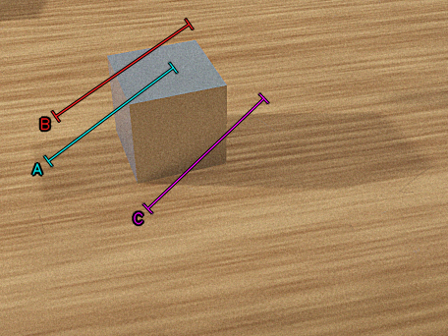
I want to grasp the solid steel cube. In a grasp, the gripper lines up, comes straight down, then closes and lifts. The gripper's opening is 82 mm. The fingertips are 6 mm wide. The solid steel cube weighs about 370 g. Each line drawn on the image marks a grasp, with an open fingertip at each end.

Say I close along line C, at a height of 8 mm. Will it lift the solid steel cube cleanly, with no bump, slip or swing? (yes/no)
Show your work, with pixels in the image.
Open fingertips: (147, 208) and (263, 98)
Way in: clear.
The fingers overlap it by 28 mm from their tips.
They meet a corner or a slope.
That's too steep for friction to hold.
Answer: no
